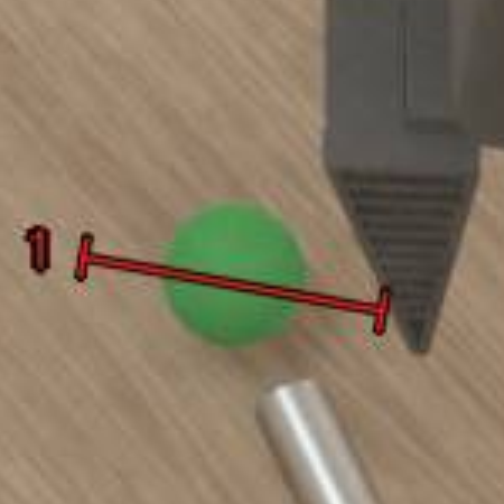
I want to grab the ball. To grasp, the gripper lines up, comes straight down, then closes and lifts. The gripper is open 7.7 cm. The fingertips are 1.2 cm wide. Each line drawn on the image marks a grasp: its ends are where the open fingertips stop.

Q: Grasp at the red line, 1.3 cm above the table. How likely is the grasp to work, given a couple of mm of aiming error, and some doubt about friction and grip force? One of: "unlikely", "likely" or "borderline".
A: likely
